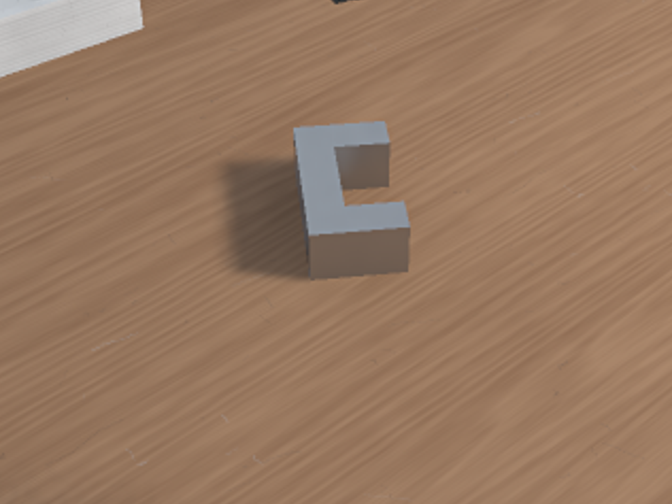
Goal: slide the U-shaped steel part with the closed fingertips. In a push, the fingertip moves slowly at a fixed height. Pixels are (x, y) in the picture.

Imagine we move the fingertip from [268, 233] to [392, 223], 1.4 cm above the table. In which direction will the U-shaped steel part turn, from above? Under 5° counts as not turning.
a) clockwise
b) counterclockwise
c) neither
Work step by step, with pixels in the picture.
In the picture, it goes mostly right.
The center of mass is at [339, 198].
The push's line passes below the center of mass.
Pushing right, below the center of mass, turns it counterclockwise.
Answer: b
